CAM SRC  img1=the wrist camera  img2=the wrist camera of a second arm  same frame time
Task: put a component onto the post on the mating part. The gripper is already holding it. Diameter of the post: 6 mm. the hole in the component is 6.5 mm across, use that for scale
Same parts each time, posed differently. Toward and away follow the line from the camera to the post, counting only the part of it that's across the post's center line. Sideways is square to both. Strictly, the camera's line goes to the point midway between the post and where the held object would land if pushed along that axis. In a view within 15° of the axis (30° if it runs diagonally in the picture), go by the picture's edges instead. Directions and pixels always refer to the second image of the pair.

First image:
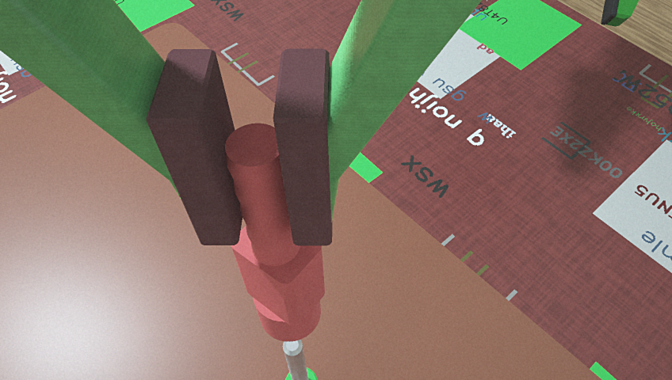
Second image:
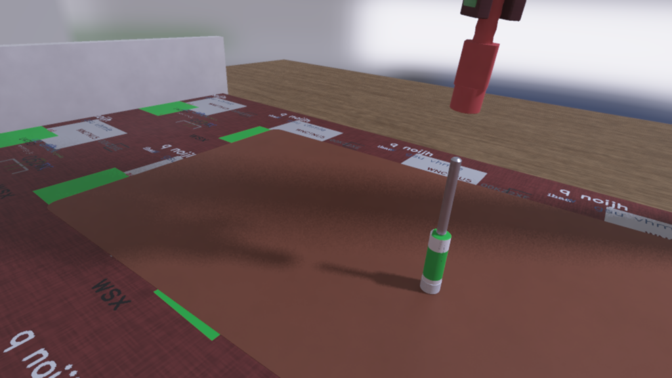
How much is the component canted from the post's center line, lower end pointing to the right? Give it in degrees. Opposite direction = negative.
-3

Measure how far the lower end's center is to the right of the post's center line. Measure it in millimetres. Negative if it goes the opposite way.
-1.1

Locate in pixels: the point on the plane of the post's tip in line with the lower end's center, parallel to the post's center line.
(454, 158)

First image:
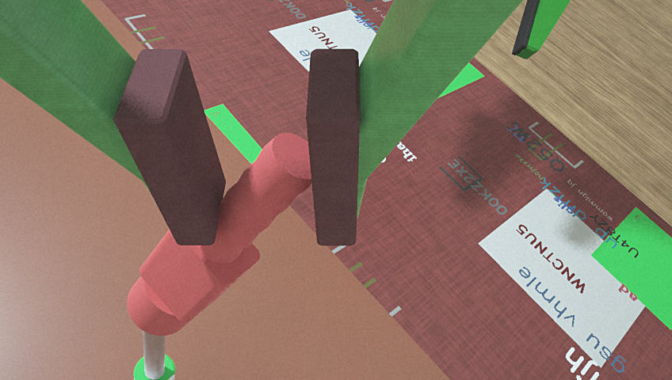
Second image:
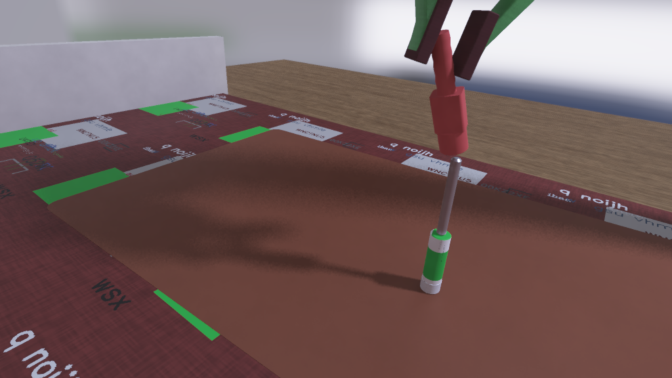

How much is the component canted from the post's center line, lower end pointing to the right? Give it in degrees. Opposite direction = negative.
+15

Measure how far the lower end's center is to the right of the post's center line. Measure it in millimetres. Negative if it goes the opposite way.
-2.5

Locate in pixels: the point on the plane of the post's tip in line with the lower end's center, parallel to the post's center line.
(452, 156)

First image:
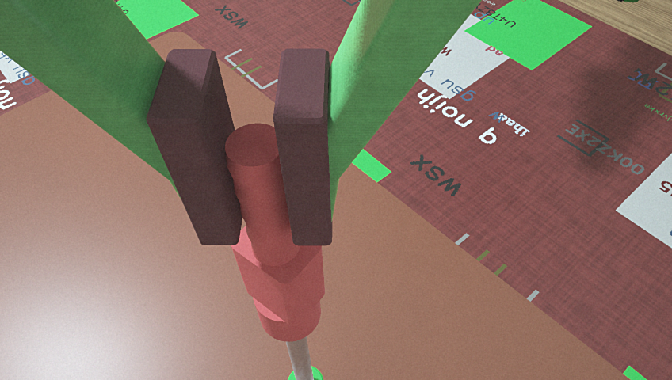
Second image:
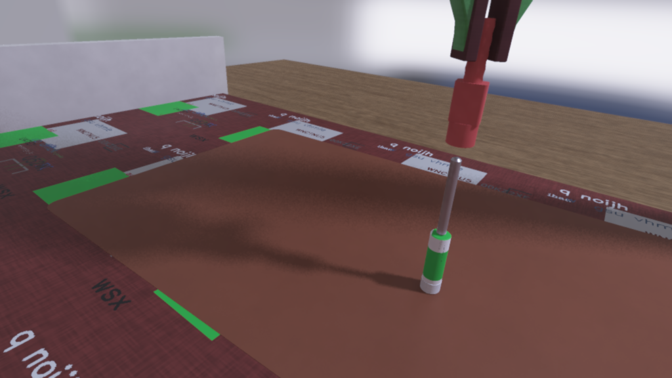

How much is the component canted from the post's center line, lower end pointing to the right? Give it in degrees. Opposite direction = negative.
0

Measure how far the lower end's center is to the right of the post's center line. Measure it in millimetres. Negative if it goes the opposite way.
0.0

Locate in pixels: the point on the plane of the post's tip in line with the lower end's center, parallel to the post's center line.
(456, 157)

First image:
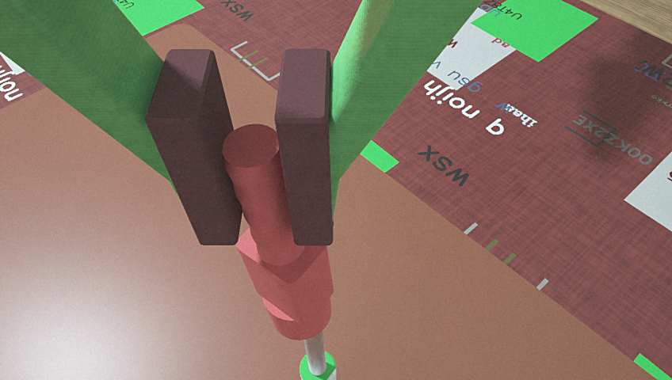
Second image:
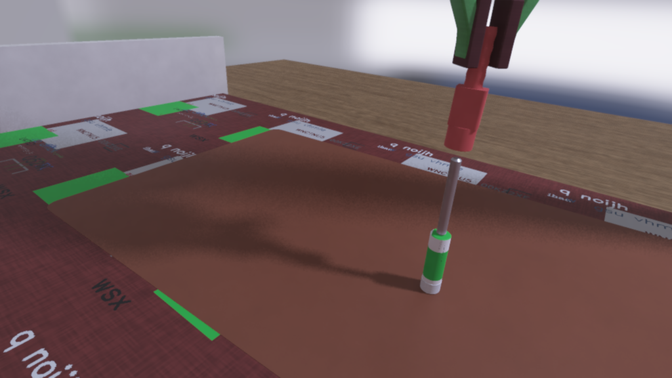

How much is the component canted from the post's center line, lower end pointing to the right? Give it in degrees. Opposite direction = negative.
-2

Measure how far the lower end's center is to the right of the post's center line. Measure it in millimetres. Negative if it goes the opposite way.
-0.6

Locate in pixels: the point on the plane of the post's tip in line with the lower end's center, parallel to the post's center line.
(456, 155)
